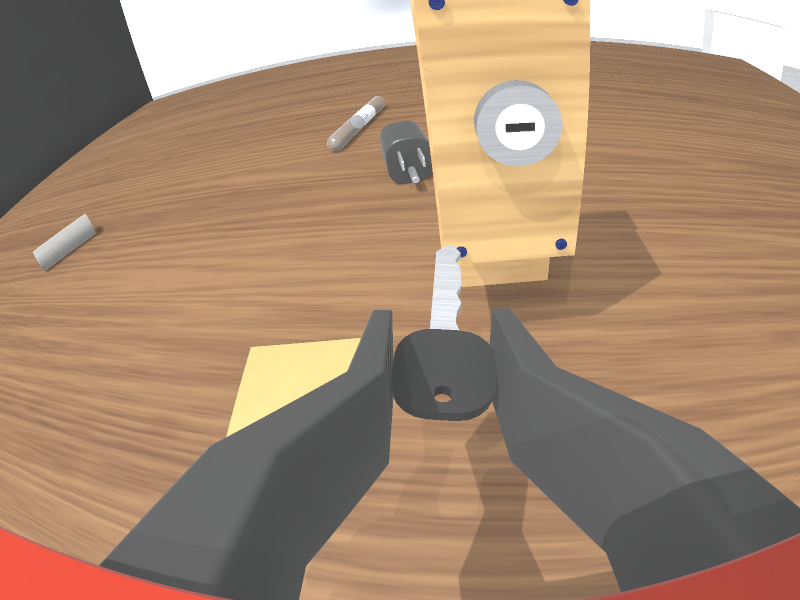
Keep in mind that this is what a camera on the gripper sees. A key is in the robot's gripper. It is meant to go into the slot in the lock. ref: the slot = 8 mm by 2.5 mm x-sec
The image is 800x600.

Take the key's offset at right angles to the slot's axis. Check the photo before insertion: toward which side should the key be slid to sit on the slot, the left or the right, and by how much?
The right, 27.5 mm
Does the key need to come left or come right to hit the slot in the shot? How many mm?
Right, 27.5 mm
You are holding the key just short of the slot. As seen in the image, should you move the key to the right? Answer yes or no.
Yes
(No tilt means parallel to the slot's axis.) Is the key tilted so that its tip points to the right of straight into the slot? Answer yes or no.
yes
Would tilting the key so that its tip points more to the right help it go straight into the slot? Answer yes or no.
no
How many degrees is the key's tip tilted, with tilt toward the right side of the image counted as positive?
5°
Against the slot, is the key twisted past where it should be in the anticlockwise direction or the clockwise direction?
clockwise
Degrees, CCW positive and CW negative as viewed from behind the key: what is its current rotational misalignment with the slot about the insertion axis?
-7°
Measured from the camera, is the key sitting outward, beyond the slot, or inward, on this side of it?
Outward
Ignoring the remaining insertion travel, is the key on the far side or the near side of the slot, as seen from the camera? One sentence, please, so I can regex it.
It is on the far side.
